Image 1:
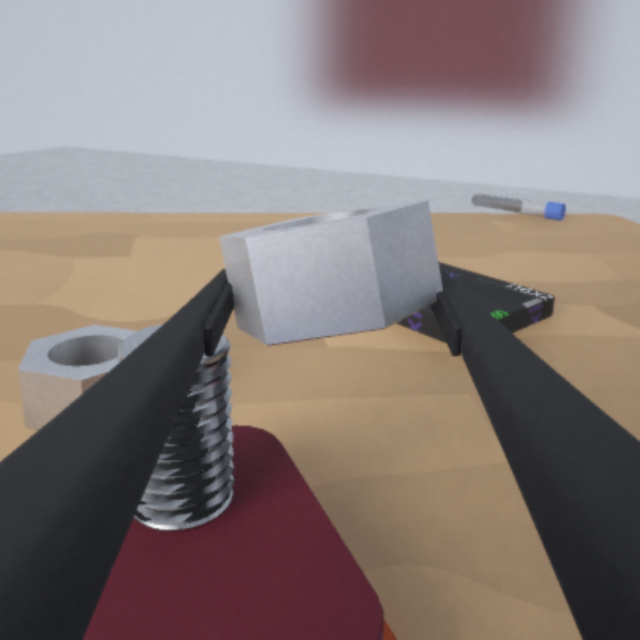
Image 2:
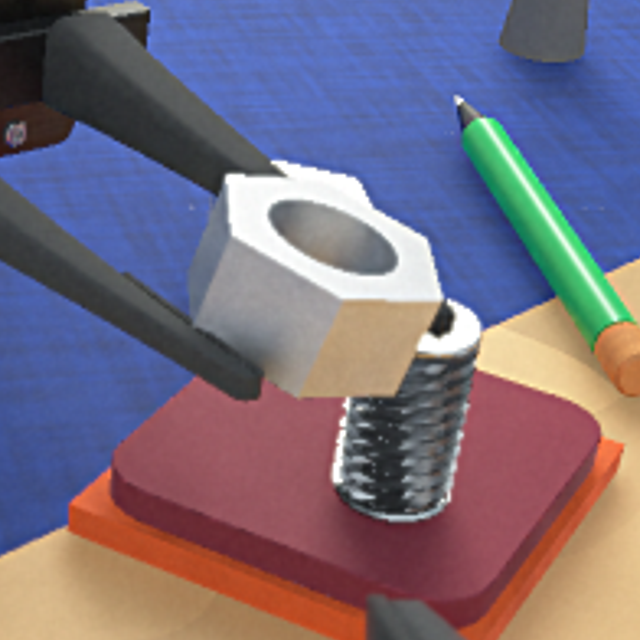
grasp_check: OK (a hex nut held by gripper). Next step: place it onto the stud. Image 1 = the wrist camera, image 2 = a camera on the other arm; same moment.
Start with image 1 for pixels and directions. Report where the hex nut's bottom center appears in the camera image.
(338, 314)
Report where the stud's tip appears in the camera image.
(174, 341)
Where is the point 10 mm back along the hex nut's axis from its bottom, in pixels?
(328, 258)
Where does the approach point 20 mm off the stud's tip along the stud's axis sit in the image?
(169, 232)
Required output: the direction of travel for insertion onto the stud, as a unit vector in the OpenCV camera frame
[-0.02, 0.96, 0.29]
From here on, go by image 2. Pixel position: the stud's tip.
(422, 321)
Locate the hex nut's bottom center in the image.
(288, 333)
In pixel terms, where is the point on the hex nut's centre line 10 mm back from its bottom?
(314, 277)
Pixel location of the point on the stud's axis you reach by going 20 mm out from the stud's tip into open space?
(444, 206)
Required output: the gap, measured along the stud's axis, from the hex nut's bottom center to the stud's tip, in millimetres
6.0 mm
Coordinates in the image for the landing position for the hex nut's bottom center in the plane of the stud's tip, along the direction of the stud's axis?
(283, 368)
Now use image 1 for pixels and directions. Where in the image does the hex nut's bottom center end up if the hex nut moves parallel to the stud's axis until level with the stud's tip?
(337, 346)
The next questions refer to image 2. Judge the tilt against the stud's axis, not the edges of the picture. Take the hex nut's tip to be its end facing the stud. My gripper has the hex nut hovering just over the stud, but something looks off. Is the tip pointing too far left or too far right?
Too far left.
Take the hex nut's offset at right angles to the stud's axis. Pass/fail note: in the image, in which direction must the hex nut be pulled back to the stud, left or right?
Right
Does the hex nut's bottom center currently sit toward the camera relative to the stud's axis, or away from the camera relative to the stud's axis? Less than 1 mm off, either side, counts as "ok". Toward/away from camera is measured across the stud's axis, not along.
toward
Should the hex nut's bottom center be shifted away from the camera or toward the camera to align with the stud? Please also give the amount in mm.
away, 21.1 mm
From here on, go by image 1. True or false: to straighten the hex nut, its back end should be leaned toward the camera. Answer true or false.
true
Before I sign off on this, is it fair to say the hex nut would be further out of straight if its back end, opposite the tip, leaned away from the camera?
Yes
